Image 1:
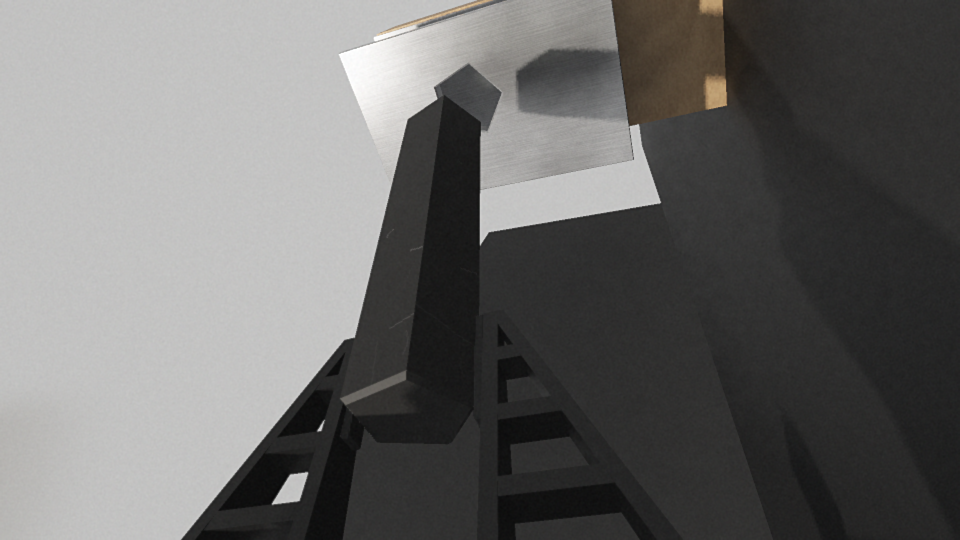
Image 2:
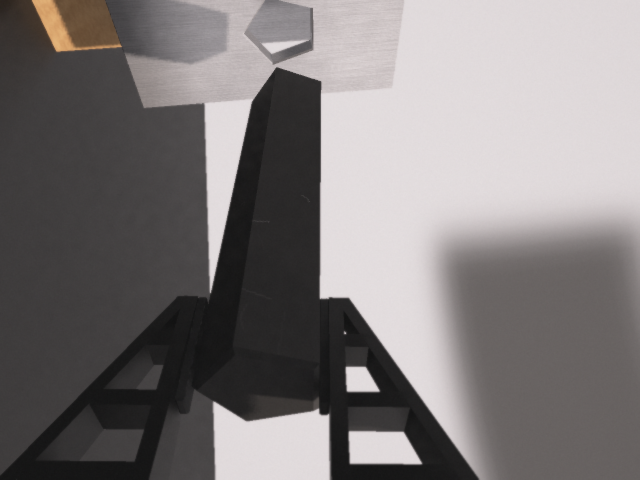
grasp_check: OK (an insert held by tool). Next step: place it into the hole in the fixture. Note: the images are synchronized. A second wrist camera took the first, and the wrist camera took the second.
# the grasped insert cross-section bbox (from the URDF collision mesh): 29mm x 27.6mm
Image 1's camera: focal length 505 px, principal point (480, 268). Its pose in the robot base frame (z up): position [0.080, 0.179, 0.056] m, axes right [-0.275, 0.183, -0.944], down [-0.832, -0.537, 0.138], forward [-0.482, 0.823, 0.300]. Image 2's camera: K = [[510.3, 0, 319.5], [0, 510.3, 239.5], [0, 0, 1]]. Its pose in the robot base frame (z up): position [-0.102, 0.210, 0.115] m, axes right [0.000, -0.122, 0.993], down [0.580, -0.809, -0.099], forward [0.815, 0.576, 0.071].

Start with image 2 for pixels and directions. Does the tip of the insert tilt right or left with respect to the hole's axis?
Right
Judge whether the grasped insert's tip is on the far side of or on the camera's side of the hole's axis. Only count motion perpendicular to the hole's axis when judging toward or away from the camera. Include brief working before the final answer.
Image 2: tip at (290, 100), hole at (281, 31)
Image 1: tip at (444, 130), hole at (468, 101)
Let g be the gap along the axis, d the offset away from image 2's camera, and s the offset to the right in image 2
s ≈ -0.3 mm
In image 2 it looks 25.6 mm out along the axis: 0.54 g + 0.84 d = 25.6
In image 1 it looks 14.5 mm out along the axis: 0.32 g - 0.5 d + 0.8 s = 14.5
Solving: g = 46.7 mm, d = 0.4 mm
=> Far side
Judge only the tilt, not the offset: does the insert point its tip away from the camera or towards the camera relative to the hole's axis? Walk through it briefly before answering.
Tip at (290, 100)
50 mm back along its center line: (282, 173)
If it were straight, that would be at (303, 195)
The difference has a component of 21.4 px towards the camera
At about 2.0 px/mm, that's 21.4 / 2.0 = 10.7 mm
Its tail end leans asin(10.7 / 50) = 12° that way, so its tip points away from the camera
=> Away
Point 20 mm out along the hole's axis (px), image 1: (458, 113)
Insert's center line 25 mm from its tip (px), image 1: (440, 162)
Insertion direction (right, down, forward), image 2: [-0.12, -0.81, 0.58]
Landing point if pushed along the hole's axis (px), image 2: (281, 33)
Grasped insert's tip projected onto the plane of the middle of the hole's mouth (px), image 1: (468, 99)
